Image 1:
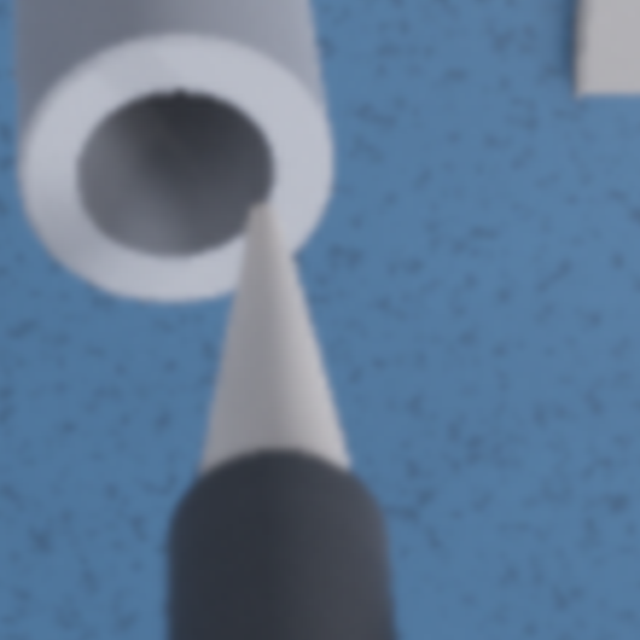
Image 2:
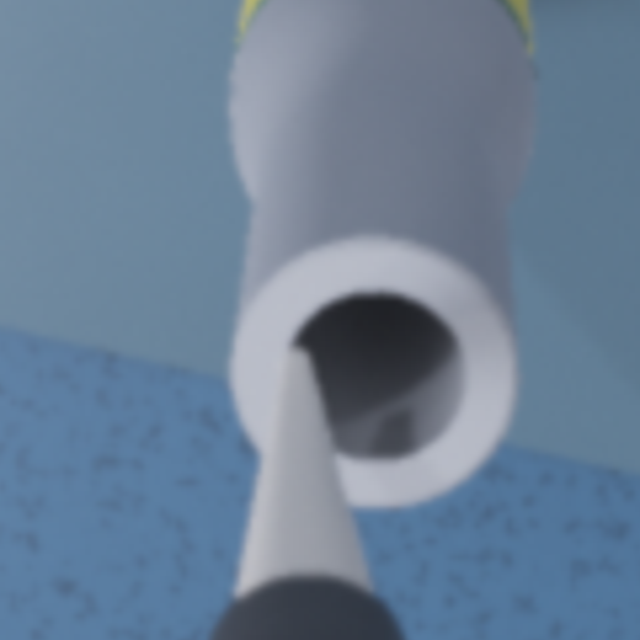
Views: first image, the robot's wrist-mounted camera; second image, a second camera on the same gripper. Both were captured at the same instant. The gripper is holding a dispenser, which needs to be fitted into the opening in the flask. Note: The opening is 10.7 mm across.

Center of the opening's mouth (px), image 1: (175, 174)
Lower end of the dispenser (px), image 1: (264, 217)
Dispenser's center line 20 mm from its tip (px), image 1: (272, 416)
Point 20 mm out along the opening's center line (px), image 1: (196, 406)
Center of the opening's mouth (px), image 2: (375, 376)
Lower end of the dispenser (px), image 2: (295, 361)
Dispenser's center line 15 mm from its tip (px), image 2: (300, 494)
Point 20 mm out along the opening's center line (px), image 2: (370, 520)
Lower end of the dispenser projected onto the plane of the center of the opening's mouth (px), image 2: (296, 349)
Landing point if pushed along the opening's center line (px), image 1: (261, 196)

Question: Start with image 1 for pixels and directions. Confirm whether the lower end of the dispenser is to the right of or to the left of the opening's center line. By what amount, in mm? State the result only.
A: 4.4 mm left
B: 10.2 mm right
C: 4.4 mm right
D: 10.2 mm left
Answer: C

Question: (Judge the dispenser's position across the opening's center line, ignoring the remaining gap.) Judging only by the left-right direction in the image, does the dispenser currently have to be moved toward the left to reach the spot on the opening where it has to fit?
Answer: Yes

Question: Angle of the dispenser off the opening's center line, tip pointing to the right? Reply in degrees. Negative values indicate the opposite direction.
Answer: 2

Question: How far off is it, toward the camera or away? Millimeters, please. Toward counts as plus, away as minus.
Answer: -2.0 mm

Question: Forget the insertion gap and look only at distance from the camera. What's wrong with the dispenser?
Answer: Too far from the camera.

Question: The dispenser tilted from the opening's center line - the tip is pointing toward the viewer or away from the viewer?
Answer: Away

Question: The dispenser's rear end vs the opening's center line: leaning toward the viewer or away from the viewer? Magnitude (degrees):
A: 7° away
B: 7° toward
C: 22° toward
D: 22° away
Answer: B

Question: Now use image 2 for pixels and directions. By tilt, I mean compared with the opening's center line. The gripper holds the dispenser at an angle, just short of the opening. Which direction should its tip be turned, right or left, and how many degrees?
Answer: Right, 3 degrees
